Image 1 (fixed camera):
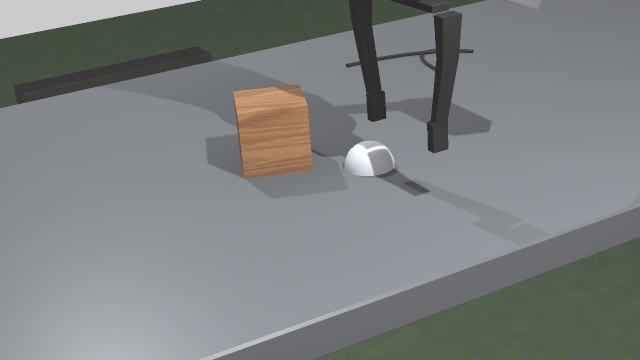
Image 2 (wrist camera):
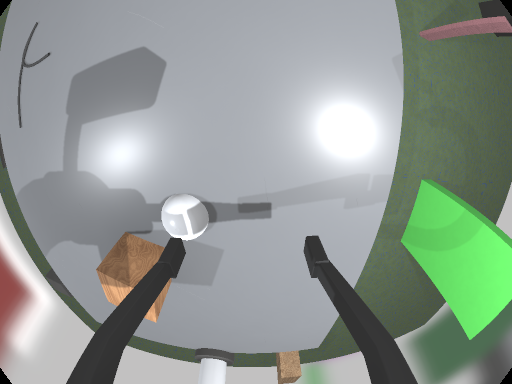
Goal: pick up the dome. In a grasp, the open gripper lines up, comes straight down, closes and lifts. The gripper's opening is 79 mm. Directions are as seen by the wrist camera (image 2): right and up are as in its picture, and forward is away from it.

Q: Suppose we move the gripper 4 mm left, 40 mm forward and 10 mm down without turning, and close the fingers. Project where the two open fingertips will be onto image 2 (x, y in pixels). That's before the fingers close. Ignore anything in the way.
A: (196, 244) and (287, 243)

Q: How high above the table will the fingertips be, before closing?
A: 13 mm

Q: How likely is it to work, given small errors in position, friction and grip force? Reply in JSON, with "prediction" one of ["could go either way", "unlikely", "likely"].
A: {"prediction": "unlikely"}

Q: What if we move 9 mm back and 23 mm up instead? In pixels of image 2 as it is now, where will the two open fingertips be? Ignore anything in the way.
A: (177, 212) and (309, 209)

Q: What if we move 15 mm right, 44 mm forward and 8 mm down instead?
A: (218, 242) and (308, 239)

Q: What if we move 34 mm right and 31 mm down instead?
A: (235, 290) and (345, 281)

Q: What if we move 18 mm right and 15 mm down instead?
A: (211, 268) and (328, 263)

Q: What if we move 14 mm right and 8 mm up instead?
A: (203, 235) and (325, 231)

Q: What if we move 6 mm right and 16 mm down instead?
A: (194, 268) and (312, 266)

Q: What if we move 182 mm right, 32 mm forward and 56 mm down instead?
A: (386, 281) and (432, 266)
